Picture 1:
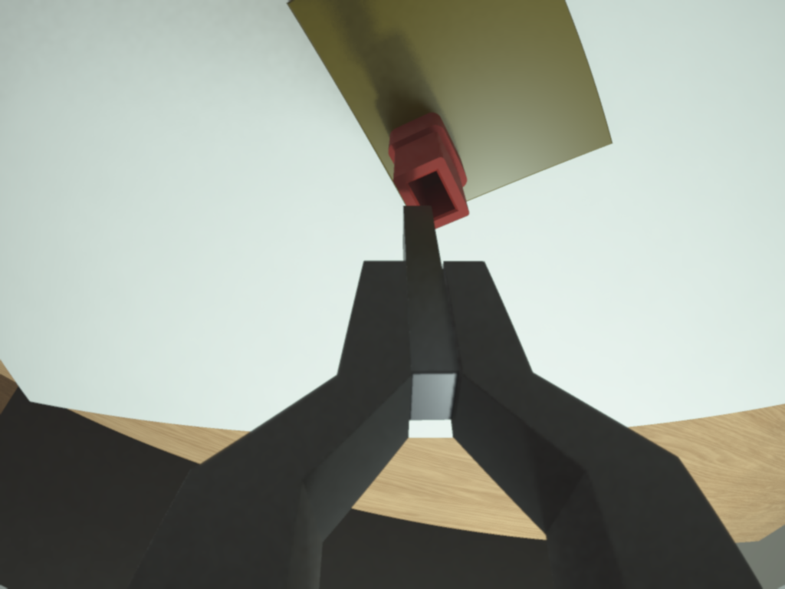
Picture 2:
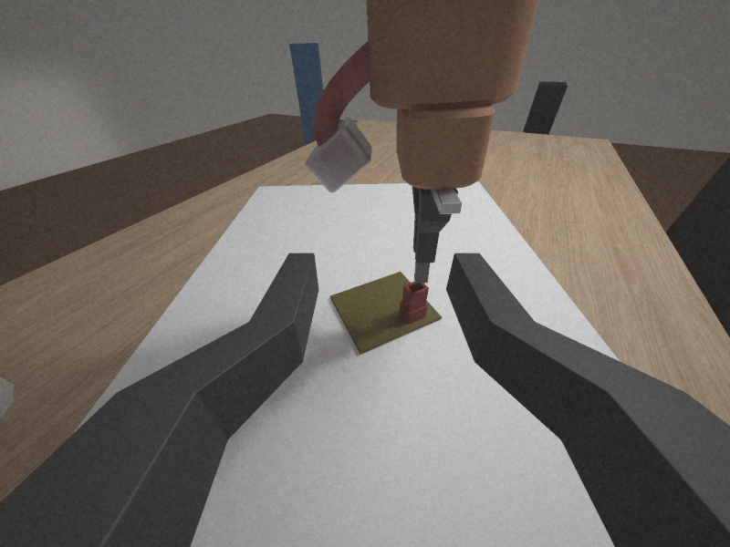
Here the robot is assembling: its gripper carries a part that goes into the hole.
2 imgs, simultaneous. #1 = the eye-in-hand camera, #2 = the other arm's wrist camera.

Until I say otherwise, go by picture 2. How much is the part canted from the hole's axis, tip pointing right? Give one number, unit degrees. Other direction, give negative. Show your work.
Tip at (420, 280)
10 mm back along its center line: (421, 271)
If it were straight, that would be at (422, 271)
The difference has a component of 0.5 px left
At about 1.23 px/mm, that's 0.5 / 1.23 = 0.4 mm
Its rear end leans asin(0.4 / 10) = 2° that way, so its tip points right
So: 2

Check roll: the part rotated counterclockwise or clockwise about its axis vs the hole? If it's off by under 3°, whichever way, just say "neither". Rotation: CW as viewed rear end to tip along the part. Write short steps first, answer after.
Across its tip, its midline runs from (414, 280) to (427, 280)
Matched to the hole, that would run from (415, 282) to (425, 278)
So it's rolled about 27° clockwise
So: clockwise

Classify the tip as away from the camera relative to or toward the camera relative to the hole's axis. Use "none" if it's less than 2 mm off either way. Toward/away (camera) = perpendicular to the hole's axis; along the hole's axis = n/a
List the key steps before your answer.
Picture 2: tip at (420, 280), hole at (416, 286)
Picture 1: tip at (416, 225), hole at (432, 197)
Let g be the gap along the axis, d the offset away from picture 2's camera, and s the offset to the right in picture 2
s ≈ 3.1 mm
In picture 2 it looks 5.7 mm out along the axis: 0.73 g + 0.69 d - 0.01 s = 5.7
In picture 1 it looks -4.5 mm across the axis (right is positive): 0.93 d - 0.36 s = -4.5
Solving: g = 11.3 mm, d = -3.6 mm
So: toward
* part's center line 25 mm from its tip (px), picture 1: (422, 284)
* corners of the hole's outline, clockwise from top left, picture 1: (407, 184), (436, 171), (455, 209), (428, 221)
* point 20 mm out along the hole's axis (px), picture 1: (436, 235)
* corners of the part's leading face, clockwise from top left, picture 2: (414, 278), (426, 278), (427, 283), (414, 283)
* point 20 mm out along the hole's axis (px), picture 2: (418, 269)
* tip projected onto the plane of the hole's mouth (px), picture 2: (419, 290)
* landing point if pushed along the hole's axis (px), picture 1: (415, 204)
